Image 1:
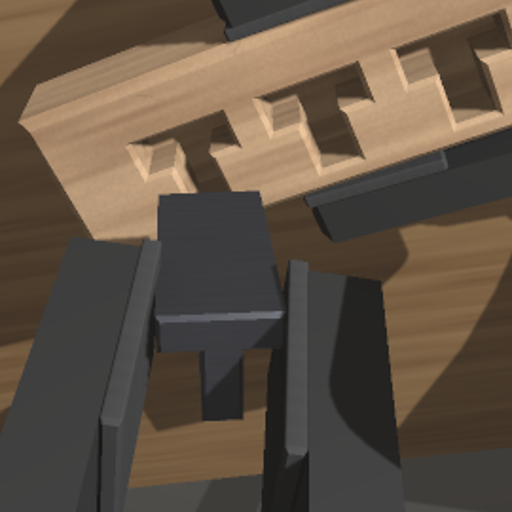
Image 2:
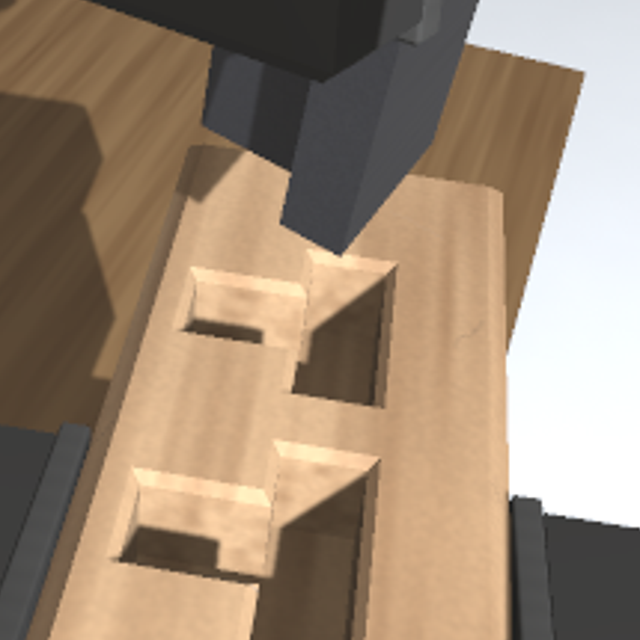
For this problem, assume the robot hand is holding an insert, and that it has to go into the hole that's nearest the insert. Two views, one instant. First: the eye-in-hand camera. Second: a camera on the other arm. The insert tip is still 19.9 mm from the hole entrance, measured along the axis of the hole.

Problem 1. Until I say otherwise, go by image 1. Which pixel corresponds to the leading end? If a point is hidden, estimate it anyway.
[209, 235]
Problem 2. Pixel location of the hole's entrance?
[195, 169]
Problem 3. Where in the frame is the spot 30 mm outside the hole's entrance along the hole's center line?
[183, 285]
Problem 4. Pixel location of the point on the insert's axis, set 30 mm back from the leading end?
[221, 365]
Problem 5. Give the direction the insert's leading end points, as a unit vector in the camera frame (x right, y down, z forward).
[-0.03, -0.31, 0.95]
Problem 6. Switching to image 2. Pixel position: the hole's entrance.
[285, 313]
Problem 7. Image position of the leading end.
[300, 156]
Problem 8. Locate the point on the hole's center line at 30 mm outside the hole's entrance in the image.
[322, 22]
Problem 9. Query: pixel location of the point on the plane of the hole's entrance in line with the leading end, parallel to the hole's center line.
[277, 340]
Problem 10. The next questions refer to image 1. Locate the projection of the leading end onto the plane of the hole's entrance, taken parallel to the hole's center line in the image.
[214, 164]
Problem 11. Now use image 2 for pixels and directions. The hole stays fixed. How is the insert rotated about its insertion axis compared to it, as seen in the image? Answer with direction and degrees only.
clockwise 22 degrees
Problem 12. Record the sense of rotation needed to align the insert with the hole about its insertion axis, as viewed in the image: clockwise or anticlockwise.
anticlockwise
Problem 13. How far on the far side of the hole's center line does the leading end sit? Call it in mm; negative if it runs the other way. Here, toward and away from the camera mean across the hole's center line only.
-3.6
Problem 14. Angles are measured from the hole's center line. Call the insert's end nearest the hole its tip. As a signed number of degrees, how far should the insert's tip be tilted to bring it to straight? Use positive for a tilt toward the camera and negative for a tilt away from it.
+8°
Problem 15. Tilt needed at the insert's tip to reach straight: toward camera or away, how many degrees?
Toward, 8°
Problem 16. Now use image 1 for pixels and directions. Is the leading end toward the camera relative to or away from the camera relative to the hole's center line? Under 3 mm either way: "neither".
neither
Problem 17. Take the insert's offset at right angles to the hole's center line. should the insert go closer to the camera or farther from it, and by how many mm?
farther from the camera, 1.4 mm
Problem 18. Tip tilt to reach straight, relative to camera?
8° toward the camera.
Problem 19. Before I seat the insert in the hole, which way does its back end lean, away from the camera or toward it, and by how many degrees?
Toward the camera, by 8 degrees.
